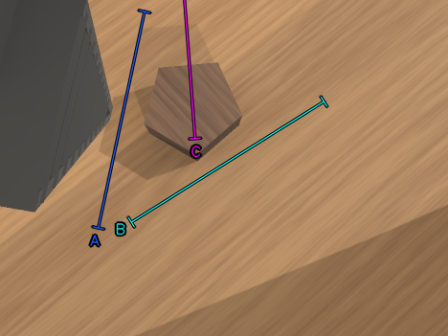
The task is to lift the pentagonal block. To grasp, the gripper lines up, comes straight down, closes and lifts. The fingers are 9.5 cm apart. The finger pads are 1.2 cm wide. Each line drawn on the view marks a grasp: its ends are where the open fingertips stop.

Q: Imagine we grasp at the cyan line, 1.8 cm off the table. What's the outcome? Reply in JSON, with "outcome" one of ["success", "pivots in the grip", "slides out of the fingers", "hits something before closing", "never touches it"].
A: {"outcome": "never touches it"}
